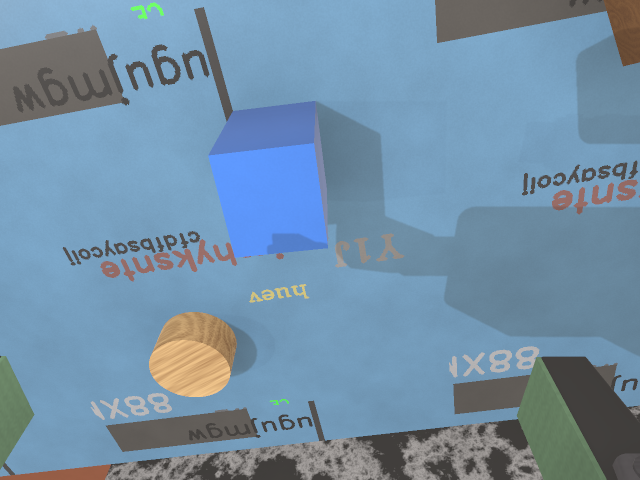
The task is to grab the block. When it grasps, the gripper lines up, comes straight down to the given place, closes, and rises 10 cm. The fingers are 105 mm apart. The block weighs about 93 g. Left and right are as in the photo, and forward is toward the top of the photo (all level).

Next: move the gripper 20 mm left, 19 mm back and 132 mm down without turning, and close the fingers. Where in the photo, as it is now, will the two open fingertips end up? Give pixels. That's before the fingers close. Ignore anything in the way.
(144, 191) and (368, 192)

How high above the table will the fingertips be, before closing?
22 mm

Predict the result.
It's held firmly, and lifts cleanly.

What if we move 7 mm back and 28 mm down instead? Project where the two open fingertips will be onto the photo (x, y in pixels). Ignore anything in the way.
(87, 319) and (480, 320)

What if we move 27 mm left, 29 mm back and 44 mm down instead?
(40, 338) and (368, 339)

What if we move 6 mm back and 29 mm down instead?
(88, 314) and (480, 315)

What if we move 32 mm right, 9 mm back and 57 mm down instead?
(227, 266) and (554, 266)
